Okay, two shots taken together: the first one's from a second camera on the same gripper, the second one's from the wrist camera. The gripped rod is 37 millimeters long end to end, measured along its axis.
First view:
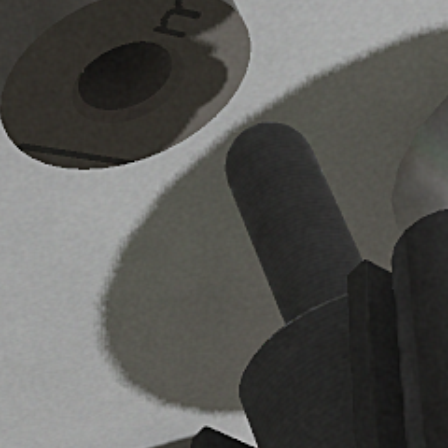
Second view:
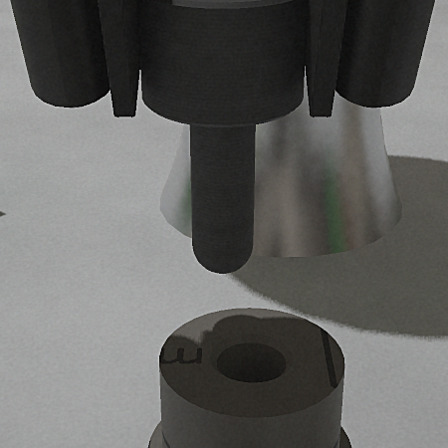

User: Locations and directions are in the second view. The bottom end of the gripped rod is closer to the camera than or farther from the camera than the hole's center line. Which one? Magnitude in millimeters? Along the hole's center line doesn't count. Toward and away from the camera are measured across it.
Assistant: 9 mm farther
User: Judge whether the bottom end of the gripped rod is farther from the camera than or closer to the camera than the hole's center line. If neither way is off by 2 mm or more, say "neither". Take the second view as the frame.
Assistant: Farther
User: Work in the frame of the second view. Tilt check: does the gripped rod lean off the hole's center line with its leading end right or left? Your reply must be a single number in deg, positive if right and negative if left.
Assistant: 0
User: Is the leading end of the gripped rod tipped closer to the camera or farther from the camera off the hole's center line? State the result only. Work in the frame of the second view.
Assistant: Farther
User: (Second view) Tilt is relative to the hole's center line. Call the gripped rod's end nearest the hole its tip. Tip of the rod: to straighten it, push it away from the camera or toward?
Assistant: Toward
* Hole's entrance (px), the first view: x=128, y=83
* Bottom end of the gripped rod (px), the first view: x=256, y=134
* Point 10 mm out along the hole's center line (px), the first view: x=165, y=168
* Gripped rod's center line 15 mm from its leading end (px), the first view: x=313, y=267
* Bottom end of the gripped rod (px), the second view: x=222, y=268
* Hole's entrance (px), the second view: x=251, y=357
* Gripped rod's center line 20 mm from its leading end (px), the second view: x=222, y=127
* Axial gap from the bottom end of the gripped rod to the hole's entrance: 8 mm
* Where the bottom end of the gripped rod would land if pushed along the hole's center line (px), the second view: x=222, y=319
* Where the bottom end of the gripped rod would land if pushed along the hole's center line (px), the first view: x=225, y=70
